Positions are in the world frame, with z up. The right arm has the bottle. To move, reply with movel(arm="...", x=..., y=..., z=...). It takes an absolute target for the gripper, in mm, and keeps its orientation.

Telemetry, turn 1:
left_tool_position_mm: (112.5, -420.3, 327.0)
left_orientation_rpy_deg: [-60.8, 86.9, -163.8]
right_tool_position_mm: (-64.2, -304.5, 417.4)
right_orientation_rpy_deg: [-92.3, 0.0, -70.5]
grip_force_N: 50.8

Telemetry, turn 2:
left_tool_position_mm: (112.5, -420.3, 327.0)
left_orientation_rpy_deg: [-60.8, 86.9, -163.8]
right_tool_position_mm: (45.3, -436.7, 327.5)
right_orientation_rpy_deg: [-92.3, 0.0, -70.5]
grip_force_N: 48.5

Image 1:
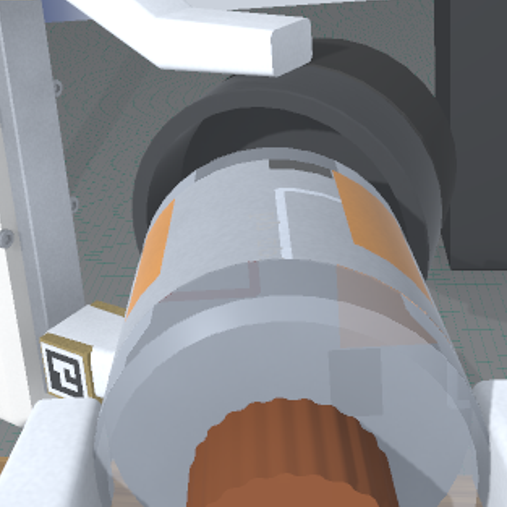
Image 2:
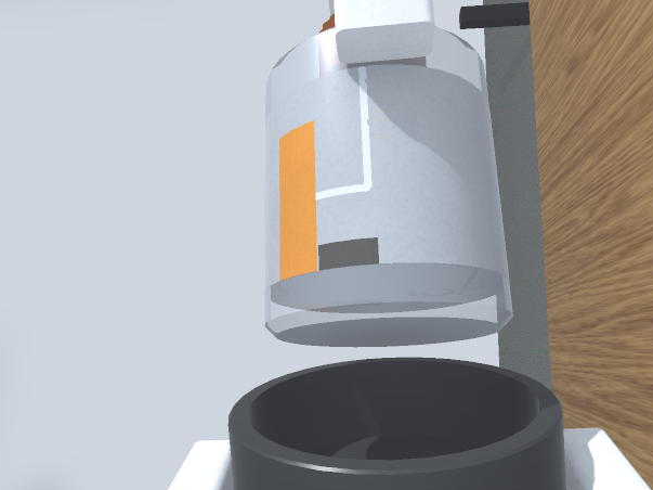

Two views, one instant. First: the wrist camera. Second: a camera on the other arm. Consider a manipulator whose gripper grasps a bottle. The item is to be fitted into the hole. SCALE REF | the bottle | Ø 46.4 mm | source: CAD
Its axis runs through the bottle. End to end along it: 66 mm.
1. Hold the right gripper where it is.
movel(arm="right", x=45.3, y=-436.7, z=327.5)
